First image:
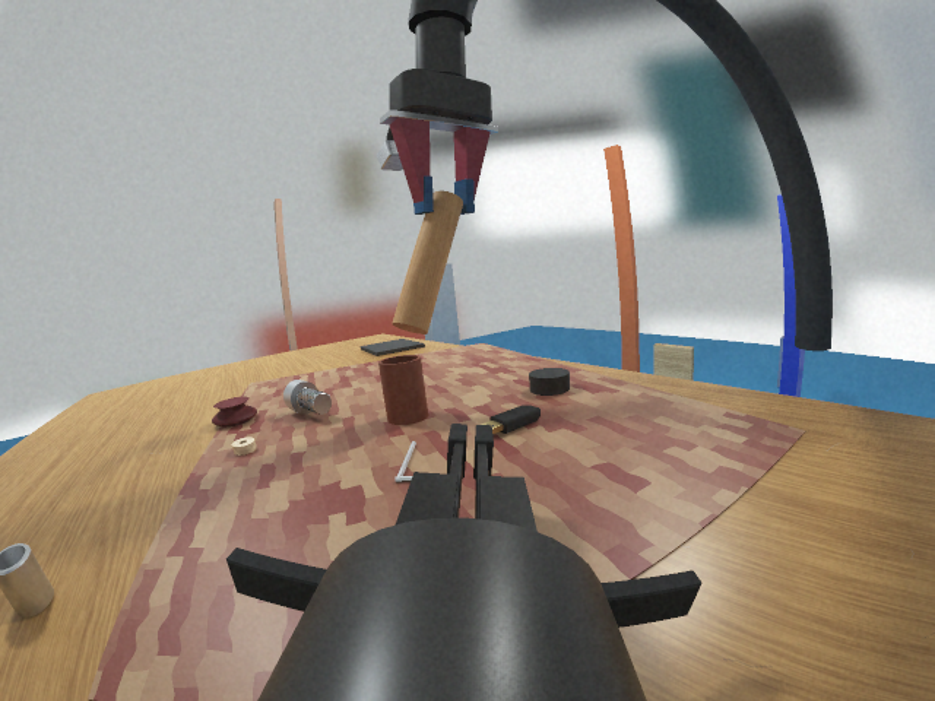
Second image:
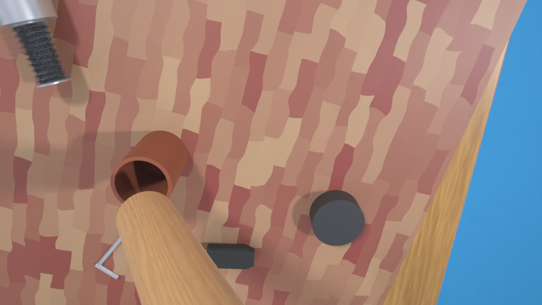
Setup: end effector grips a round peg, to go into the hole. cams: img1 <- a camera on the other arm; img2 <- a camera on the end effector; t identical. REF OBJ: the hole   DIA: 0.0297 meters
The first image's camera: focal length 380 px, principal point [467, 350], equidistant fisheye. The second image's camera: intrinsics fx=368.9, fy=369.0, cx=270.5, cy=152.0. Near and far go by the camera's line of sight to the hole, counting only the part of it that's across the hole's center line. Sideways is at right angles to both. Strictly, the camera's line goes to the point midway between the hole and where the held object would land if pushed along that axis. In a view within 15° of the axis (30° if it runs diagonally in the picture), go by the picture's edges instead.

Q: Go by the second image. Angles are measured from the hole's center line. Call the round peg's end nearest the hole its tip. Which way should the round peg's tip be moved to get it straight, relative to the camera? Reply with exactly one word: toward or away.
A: toward
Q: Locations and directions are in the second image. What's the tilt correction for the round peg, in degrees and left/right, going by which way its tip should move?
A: 20° right
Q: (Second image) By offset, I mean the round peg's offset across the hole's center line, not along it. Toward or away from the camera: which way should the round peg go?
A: Toward the camera
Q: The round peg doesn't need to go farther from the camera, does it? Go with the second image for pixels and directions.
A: No, it doesn't.
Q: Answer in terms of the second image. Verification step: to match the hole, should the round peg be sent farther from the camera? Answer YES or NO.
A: NO
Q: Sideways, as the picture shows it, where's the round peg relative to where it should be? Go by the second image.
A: Too far right
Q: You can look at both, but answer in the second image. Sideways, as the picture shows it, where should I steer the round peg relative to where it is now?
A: Further left
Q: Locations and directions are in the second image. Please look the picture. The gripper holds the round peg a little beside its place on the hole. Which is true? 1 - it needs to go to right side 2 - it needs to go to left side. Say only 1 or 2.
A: 2
